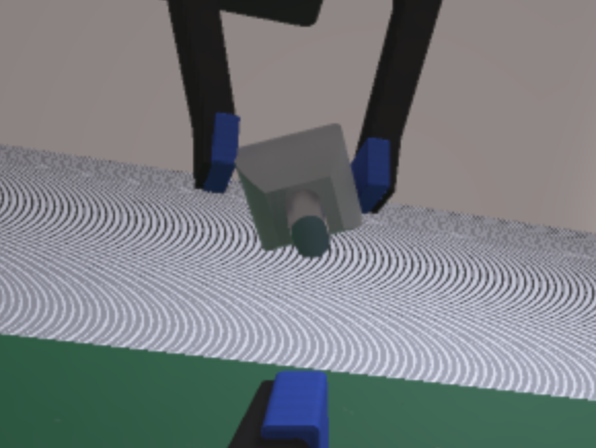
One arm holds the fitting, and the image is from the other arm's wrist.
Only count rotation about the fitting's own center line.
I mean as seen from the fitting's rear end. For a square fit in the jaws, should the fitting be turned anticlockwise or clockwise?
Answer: Anticlockwise

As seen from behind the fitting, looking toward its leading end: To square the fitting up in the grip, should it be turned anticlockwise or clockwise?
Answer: Anticlockwise

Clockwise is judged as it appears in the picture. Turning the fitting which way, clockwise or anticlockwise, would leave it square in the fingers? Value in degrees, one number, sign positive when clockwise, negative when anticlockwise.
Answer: +26
